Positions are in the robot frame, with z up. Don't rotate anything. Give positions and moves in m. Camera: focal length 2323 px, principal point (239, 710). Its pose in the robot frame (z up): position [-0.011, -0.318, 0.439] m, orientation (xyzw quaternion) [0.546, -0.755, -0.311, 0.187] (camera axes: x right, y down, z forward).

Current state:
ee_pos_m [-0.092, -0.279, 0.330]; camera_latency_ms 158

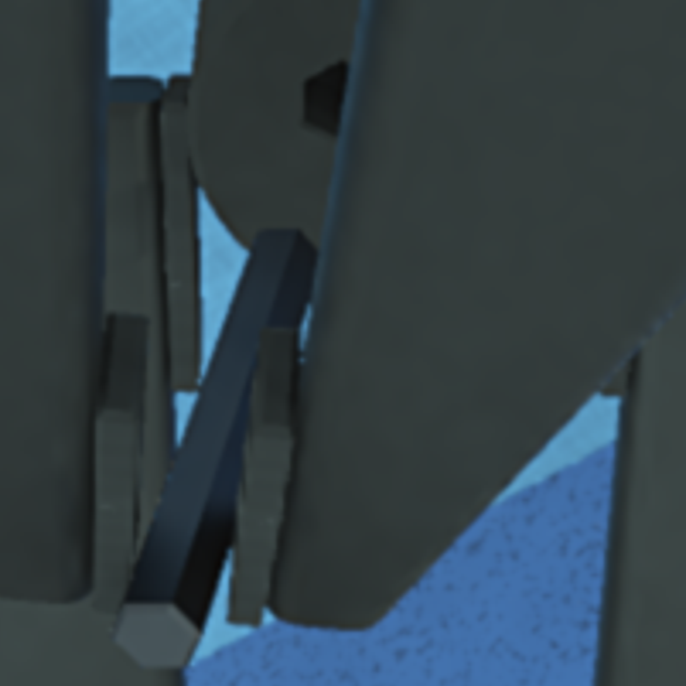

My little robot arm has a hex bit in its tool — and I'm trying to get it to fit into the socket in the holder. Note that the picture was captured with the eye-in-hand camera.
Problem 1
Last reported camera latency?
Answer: 158 ms

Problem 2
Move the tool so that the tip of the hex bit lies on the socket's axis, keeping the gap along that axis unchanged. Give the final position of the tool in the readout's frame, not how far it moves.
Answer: [-0.088, -0.284, 0.330]

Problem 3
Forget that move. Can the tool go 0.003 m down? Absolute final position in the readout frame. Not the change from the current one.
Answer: [-0.092, -0.279, 0.327]
